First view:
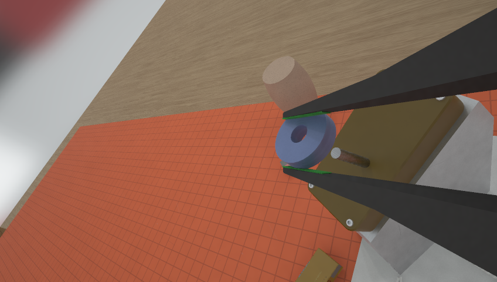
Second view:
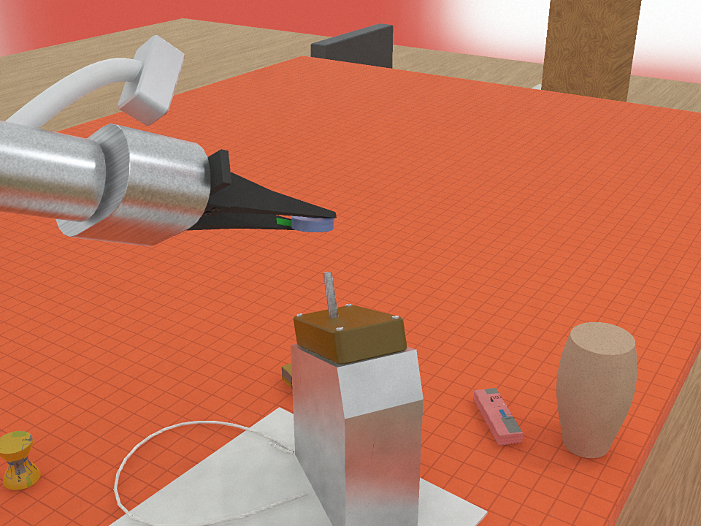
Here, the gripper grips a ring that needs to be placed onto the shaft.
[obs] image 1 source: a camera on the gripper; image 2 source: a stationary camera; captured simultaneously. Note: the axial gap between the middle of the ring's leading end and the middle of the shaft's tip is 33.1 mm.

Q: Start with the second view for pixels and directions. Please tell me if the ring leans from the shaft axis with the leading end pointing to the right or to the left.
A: Left
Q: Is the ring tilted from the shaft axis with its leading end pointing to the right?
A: No
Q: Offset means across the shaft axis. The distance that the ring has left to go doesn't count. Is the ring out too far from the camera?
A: No
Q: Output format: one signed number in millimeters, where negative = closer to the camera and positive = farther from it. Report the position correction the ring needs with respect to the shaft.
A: 5
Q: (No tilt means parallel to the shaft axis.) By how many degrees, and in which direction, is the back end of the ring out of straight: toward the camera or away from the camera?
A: 9°, toward the camera
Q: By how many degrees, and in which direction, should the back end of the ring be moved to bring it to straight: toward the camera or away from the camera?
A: 9°, away from the camera
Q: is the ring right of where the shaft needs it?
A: no
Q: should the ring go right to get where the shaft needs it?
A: yes
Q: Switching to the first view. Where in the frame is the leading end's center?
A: (309, 141)
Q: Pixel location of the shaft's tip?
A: (335, 152)
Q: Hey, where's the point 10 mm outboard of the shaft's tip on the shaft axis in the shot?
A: (325, 149)
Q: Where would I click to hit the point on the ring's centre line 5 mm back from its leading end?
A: (302, 136)
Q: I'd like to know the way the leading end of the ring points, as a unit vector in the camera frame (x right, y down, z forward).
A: [0.73, 0.45, 0.52]
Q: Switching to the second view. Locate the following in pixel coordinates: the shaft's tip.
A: (327, 272)
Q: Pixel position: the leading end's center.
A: (312, 228)
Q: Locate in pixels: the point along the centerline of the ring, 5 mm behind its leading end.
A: (312, 221)
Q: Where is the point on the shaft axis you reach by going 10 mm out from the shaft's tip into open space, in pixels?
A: (325, 258)
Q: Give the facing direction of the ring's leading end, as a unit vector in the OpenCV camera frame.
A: [-0.04, 0.97, 0.24]
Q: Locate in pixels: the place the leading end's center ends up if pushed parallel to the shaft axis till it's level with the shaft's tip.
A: (319, 274)
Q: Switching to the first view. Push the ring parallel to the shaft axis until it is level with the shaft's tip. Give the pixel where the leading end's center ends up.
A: (347, 154)
